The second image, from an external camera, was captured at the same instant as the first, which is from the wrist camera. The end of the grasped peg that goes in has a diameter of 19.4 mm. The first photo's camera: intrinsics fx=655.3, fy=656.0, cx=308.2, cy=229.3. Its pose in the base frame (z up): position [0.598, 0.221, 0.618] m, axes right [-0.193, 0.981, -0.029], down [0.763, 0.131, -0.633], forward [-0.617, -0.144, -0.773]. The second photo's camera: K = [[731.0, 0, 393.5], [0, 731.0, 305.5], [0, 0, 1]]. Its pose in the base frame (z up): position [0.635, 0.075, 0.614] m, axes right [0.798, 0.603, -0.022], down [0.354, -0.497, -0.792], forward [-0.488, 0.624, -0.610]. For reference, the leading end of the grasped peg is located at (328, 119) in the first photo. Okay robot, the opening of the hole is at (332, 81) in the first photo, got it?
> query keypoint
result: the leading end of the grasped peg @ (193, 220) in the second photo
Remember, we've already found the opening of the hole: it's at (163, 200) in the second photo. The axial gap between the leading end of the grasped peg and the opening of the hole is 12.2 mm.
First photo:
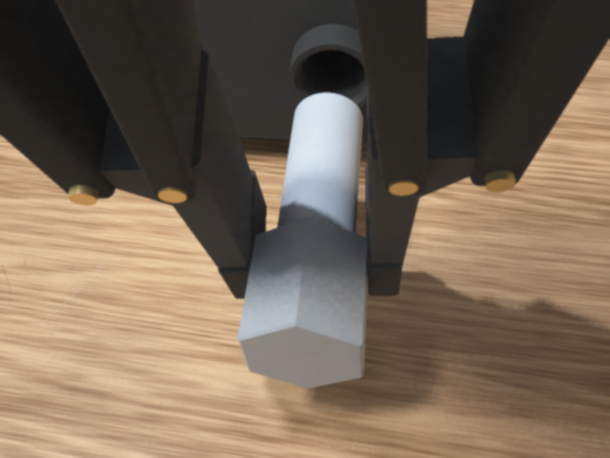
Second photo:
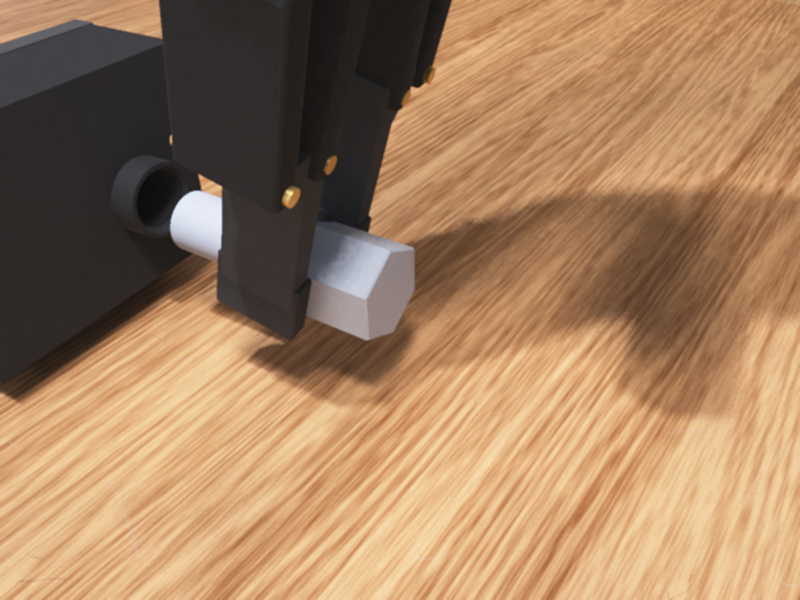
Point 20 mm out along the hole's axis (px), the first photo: (326, 127)
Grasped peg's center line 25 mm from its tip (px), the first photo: (321, 185)
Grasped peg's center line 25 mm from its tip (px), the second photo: (253, 242)
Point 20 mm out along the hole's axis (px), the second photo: (209, 215)
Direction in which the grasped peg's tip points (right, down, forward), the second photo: [-0.85, -0.32, 0.41]
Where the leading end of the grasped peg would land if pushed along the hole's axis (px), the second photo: (165, 211)
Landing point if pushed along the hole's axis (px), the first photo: (331, 92)
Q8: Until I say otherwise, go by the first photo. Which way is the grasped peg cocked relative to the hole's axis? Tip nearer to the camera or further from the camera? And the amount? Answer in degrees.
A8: Nearer, 1°
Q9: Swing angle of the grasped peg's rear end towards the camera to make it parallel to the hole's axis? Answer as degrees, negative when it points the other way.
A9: +1
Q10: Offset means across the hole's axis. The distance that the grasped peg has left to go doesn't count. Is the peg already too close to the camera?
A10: No
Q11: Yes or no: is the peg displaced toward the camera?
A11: No
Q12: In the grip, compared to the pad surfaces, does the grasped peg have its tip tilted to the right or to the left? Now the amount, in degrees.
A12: Right, 4°
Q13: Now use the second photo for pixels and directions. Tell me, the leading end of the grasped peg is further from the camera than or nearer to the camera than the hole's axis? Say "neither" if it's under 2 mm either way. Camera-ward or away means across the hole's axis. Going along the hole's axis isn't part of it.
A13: Further
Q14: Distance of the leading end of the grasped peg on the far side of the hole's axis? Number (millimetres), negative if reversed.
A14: +2.5
